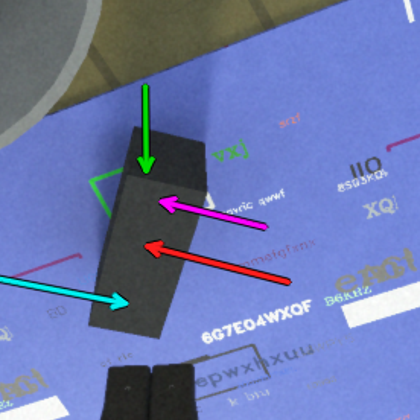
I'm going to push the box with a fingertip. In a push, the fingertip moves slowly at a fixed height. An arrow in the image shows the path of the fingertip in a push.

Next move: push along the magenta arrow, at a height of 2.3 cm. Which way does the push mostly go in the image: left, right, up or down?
left

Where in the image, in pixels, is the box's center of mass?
[146, 233]

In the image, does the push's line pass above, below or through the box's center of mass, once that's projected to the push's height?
Above it

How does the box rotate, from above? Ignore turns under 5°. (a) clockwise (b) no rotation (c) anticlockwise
c
